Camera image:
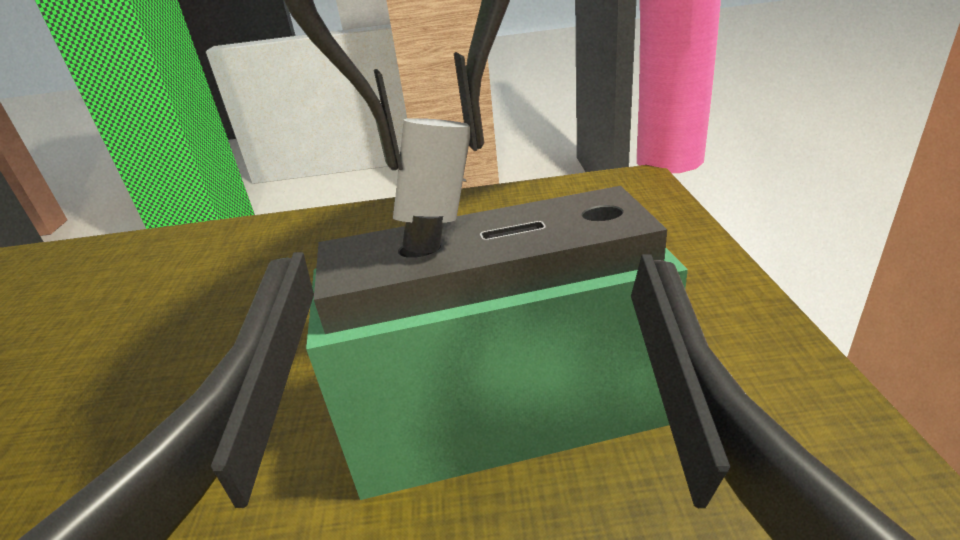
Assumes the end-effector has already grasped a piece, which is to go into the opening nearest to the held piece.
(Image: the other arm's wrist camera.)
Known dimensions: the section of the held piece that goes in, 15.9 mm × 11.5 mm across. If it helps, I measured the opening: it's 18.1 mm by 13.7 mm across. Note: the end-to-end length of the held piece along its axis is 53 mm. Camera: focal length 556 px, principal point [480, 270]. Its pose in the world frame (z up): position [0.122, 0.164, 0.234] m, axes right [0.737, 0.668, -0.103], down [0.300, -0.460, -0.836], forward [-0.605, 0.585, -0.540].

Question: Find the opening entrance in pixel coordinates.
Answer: [419, 248]
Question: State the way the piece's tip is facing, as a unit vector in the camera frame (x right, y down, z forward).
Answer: [-0.18, 0.85, 0.50]
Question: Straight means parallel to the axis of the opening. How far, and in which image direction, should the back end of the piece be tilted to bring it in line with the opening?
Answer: 16° to the left
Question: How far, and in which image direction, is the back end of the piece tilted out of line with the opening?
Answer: 16° to the right
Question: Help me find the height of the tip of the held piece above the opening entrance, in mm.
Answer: 5.1
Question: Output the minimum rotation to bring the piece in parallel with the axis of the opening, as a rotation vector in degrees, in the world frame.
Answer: [13, -10, 0]
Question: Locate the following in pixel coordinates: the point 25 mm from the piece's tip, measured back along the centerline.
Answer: [429, 191]
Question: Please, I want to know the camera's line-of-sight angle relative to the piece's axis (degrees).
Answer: 61
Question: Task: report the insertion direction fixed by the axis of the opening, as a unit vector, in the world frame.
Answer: [0.00, 0.00, -1.00]
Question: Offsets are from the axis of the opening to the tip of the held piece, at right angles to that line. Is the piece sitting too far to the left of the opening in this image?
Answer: No
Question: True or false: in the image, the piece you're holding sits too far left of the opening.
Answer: False
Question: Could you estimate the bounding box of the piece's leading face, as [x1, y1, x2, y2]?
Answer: [403, 240, 438, 253]
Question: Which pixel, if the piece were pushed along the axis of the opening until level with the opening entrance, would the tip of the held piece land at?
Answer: [423, 257]
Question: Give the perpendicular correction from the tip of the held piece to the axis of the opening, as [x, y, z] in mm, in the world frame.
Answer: [-6.9, 4.3, 0.0]
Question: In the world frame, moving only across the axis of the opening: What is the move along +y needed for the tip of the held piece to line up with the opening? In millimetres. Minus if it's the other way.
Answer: +4.3
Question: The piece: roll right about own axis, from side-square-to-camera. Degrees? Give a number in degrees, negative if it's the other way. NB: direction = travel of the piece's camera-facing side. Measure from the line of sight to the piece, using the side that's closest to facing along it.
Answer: +18
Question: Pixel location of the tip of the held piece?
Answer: [421, 246]
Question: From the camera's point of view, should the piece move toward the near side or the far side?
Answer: Toward the far side.
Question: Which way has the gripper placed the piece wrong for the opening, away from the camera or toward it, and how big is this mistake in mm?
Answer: Toward the camera, 8.1 mm.
